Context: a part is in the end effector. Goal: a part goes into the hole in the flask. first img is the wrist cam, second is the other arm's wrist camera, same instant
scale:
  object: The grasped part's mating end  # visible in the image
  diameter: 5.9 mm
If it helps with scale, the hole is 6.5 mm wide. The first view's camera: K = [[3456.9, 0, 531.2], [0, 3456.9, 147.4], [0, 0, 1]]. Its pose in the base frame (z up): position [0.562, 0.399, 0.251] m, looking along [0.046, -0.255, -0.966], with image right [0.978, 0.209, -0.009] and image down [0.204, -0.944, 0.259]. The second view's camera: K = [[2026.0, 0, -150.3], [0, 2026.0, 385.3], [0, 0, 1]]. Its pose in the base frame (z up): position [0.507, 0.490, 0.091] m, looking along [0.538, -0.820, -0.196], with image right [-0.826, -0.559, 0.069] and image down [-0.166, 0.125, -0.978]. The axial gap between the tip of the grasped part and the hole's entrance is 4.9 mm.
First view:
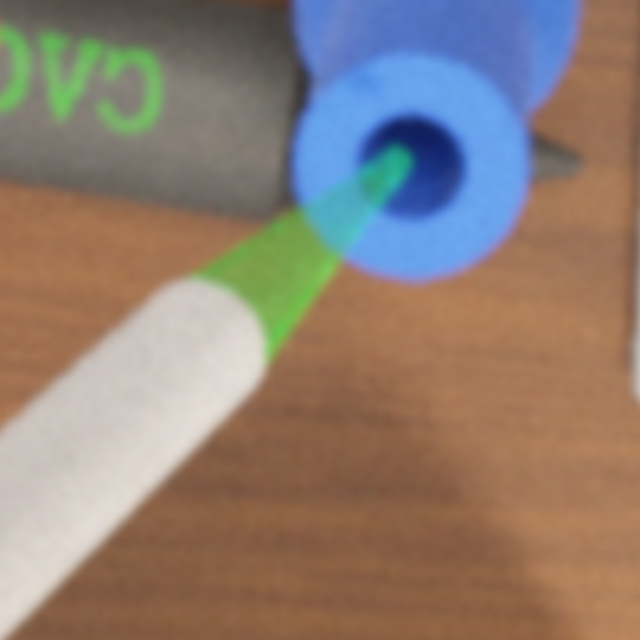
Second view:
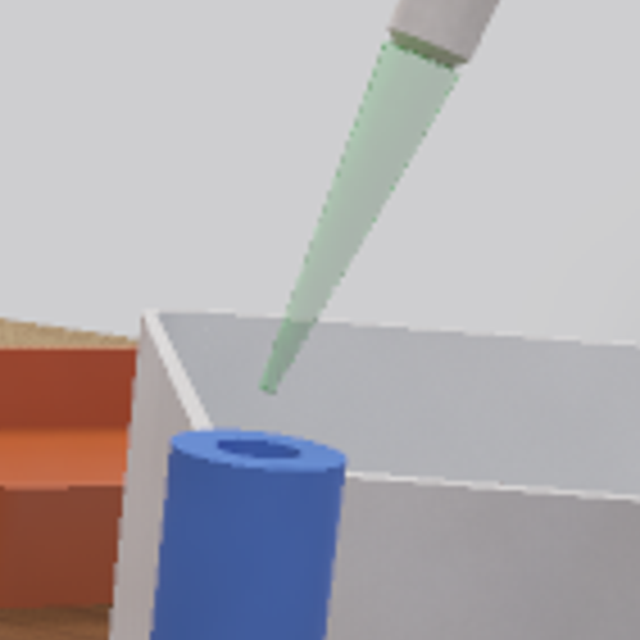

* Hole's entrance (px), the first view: (411,167)
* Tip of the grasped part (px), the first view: (399,159)
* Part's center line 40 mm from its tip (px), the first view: (97,441)
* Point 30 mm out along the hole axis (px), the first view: (385,328)
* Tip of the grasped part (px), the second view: (265,390)
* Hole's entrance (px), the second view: (258,449)
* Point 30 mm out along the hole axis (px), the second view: (302,53)
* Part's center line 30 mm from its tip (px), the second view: (441,16)
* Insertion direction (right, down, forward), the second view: [-0.07, 0.98, 0.20]
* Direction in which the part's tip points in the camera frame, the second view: [-0.38, 0.90, 0.22]
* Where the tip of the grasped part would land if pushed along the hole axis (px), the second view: (258,454)
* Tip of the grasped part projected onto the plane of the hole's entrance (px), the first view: (403,136)
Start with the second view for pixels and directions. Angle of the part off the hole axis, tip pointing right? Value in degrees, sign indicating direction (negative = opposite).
-18.2
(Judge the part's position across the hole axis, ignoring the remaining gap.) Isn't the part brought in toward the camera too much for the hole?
Yes
